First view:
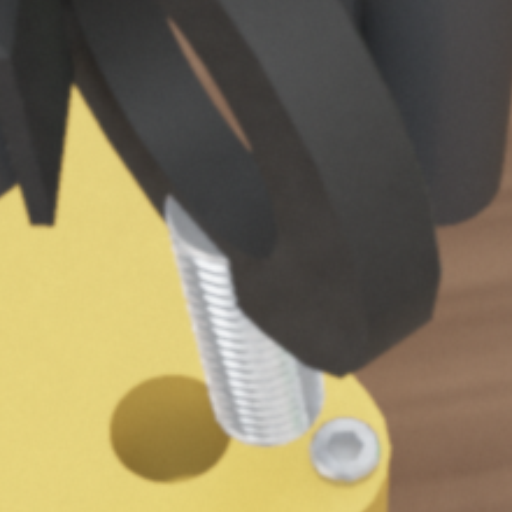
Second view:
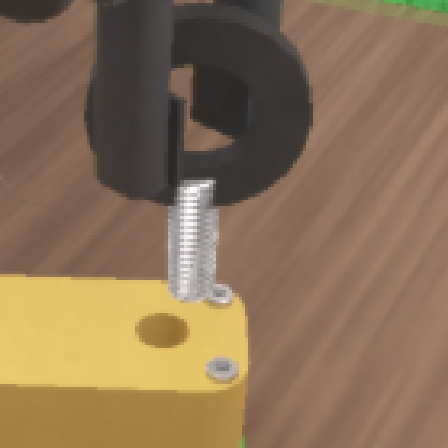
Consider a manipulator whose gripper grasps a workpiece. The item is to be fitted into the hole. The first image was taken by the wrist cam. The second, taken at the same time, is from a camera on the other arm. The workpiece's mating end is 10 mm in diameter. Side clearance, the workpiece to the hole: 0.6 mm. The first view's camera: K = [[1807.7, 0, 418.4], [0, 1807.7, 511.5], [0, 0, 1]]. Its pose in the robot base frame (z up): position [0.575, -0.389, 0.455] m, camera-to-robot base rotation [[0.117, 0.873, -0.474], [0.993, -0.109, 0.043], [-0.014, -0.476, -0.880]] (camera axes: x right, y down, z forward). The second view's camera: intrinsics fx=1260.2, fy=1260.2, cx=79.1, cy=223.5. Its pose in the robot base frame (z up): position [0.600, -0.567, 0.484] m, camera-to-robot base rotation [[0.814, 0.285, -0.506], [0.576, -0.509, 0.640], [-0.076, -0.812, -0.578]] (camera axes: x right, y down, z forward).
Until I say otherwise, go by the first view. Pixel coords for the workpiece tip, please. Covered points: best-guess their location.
[268, 398]
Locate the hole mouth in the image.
[171, 428]
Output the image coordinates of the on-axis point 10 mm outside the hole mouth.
[160, 373]
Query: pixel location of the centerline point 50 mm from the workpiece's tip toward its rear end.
[196, 19]
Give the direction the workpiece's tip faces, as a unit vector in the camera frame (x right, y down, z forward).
[0.01, 0.41, 0.91]
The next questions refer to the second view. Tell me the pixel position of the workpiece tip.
[190, 288]
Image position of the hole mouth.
[162, 330]
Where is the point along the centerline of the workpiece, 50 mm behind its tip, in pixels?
[198, 80]
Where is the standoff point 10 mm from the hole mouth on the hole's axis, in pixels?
[164, 292]
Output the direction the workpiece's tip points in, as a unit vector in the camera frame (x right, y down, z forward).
[0.02, 0.79, 0.62]
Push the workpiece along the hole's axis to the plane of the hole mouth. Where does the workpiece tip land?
[189, 309]
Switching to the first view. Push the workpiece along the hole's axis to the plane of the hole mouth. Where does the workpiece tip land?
[271, 428]
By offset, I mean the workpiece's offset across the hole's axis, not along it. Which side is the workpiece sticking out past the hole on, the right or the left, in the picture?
right
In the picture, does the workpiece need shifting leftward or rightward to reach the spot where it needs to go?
It needs shifting leftward.
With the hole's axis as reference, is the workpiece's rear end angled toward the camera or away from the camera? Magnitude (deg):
0 degrees
